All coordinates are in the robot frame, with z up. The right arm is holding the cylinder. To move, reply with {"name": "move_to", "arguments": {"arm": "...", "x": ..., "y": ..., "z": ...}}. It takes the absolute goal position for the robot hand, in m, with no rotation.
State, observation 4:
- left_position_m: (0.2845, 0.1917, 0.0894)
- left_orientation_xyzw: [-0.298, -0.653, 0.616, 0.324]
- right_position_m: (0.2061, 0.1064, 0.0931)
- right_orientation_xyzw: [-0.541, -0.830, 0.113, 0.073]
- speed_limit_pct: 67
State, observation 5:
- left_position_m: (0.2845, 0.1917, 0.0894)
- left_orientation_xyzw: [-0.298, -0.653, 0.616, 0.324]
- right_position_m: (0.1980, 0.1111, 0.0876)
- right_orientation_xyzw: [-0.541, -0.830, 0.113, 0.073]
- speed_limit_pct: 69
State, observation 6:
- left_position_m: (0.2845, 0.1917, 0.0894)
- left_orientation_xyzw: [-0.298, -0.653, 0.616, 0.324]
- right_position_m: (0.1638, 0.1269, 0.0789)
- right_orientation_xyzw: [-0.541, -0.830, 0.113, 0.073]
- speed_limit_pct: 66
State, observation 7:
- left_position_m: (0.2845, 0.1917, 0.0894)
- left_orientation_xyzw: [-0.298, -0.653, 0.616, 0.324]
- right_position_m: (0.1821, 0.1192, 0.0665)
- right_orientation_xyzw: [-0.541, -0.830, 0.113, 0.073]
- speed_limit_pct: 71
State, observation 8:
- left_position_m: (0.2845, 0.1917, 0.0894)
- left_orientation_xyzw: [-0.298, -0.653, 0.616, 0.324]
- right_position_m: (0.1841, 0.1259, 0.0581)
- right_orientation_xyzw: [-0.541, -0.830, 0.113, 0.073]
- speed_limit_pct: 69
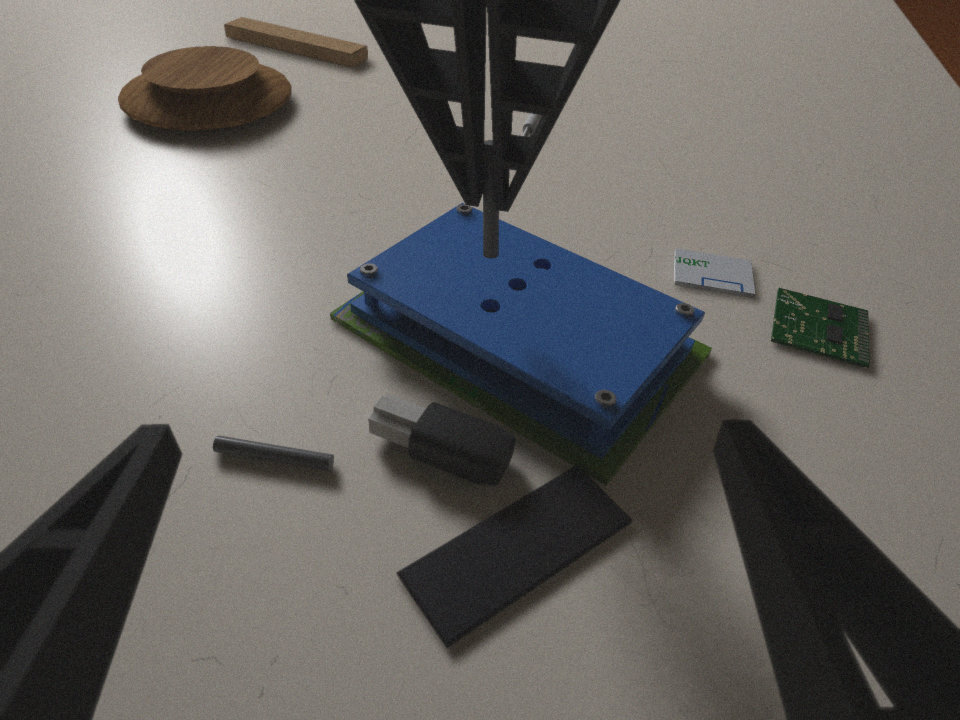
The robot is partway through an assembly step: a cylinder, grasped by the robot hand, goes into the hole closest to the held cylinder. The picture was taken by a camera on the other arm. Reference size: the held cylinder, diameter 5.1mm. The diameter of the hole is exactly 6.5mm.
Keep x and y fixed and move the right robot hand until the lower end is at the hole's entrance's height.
{"name": "move_to", "arguments": {"arm": "right", "x": 0.1841, "y": 0.1259, "z": 0.0388}}
